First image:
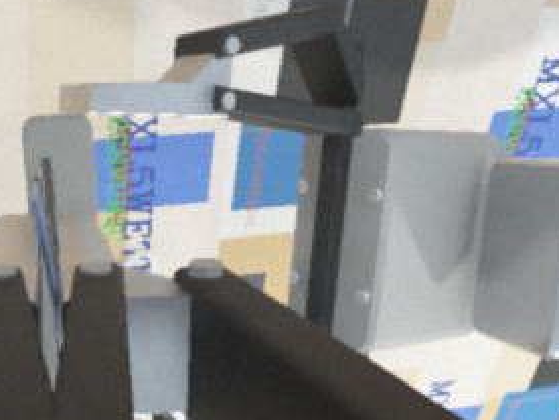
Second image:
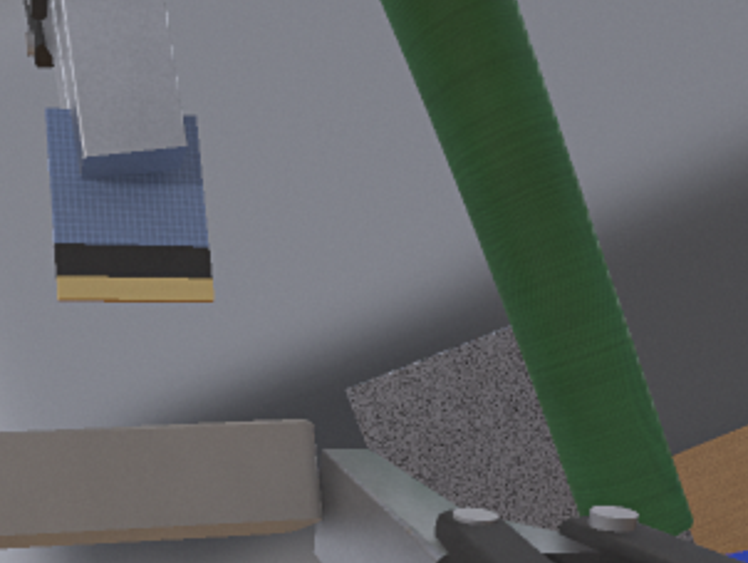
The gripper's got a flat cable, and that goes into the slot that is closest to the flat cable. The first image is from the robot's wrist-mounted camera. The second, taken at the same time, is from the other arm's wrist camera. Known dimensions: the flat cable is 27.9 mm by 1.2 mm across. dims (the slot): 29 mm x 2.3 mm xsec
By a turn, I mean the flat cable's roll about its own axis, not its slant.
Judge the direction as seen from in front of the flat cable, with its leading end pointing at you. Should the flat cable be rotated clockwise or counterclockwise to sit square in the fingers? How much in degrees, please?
8° counterclockwise
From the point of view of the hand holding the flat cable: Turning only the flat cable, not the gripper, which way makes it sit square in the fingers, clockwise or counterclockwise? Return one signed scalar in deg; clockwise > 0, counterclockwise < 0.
8
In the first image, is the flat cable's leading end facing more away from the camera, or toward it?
Away
